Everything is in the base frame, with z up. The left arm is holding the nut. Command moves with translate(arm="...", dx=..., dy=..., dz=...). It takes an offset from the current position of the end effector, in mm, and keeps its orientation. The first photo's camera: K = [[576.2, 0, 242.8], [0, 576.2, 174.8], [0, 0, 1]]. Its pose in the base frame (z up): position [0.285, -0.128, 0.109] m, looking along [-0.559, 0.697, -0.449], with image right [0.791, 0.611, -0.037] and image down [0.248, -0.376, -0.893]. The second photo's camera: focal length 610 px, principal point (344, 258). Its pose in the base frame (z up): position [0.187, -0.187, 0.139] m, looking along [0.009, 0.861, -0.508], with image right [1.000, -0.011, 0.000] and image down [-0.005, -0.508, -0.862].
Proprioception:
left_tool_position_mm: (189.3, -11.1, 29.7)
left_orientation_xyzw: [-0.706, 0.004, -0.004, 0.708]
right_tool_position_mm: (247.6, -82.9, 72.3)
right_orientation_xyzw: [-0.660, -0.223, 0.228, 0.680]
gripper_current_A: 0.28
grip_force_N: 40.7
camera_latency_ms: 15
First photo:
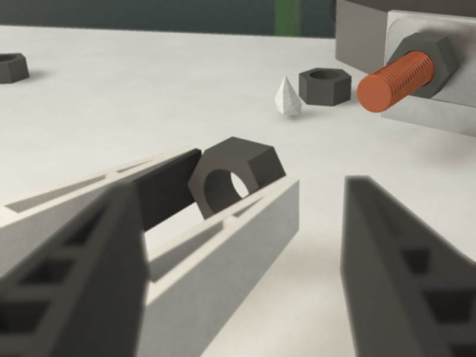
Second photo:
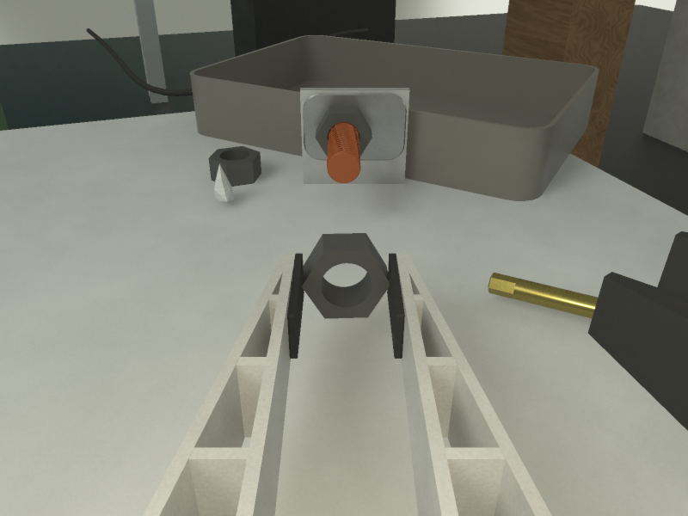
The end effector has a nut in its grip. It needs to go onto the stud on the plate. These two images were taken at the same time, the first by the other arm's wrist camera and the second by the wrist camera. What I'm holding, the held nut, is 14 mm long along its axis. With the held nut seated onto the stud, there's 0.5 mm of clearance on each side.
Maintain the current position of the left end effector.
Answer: translate(arm="left", dx=0.0, dy=0.0, dz=0.0)
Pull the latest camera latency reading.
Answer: 15 ms
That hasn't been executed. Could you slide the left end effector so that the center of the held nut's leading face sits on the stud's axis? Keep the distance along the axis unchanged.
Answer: translate(arm="left", dx=-0.3, dy=0.0, dz=4.3)
